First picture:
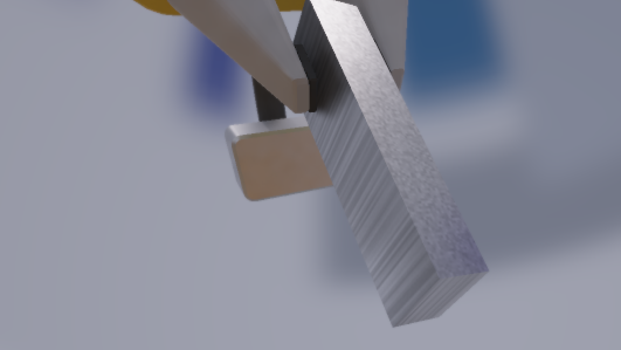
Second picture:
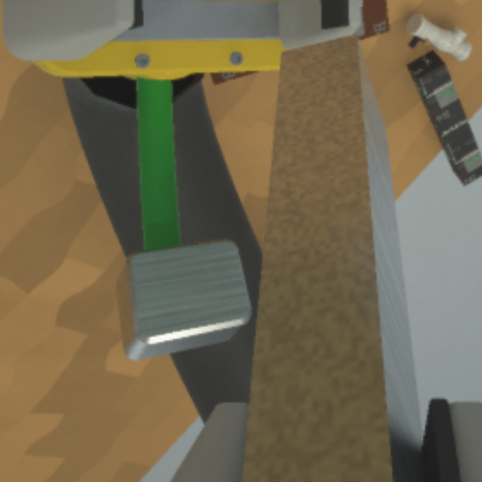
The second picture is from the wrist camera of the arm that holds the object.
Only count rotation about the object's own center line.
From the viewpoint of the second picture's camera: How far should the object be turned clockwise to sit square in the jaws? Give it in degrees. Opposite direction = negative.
16.4
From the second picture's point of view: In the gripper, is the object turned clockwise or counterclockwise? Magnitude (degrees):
16.4° counterclockwise
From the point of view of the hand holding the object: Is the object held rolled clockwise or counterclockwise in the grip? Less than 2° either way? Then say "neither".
Counterclockwise
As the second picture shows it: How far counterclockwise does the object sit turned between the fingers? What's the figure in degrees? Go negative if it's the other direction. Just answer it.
16.4
